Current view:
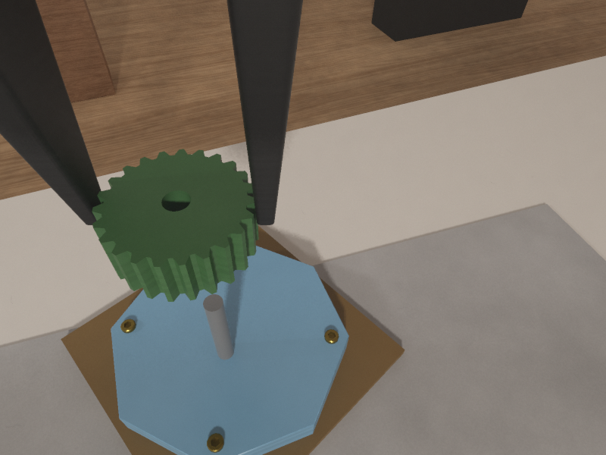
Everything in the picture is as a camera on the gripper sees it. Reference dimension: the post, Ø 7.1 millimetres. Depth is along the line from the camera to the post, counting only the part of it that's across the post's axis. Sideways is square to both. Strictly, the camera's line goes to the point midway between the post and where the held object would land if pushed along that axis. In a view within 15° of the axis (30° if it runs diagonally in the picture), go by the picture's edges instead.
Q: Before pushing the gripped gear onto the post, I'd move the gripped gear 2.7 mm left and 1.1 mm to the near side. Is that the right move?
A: No. That move goes the wrong way. Swing the gripped gear's upper end 2° to the far side, pivoting on its leading end. Shift the gripped gear 2.7 mm right and 1.1 mm to the near side. Then push it straight on.
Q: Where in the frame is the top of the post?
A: [213, 302]
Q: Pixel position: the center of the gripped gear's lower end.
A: [186, 238]
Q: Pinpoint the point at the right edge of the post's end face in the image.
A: [222, 299]
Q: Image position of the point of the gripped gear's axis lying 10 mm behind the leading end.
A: [180, 215]
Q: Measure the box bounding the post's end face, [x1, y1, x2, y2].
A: [203, 294, 223, 311]
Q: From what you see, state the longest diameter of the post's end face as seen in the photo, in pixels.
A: 20
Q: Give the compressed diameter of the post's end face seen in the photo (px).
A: 17
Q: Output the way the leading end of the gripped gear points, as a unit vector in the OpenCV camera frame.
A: [-0.03, 0.64, 0.77]
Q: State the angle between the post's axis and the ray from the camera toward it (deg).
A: 33
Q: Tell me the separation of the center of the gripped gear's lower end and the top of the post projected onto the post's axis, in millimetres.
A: 35.0
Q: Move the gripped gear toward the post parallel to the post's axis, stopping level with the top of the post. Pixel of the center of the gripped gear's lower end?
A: [204, 302]
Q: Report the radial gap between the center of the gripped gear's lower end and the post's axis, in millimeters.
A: 2.9
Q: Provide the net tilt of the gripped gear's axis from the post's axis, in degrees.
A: 2
